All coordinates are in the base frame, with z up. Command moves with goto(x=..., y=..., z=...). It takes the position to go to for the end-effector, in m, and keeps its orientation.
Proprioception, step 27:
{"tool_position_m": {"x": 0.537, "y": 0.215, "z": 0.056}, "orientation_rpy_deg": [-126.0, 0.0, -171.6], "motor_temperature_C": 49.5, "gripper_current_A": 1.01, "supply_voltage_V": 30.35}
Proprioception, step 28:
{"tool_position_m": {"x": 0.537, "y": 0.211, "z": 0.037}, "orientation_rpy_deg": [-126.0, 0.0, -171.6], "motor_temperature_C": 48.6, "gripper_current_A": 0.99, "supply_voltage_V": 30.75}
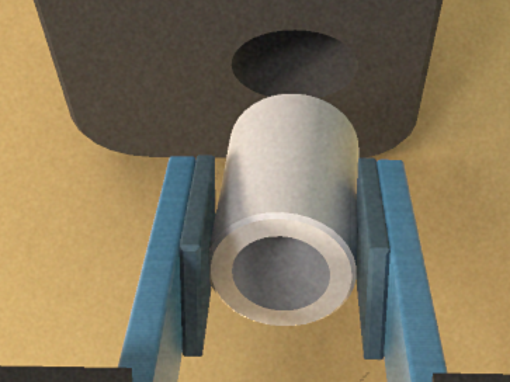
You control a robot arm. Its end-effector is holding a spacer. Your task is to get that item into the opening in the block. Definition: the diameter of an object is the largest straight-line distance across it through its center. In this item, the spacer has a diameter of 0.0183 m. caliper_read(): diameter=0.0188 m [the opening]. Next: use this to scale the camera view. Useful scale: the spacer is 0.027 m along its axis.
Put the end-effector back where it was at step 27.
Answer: goto(x=0.537, y=0.215, z=0.056)

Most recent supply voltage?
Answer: 30.75 V
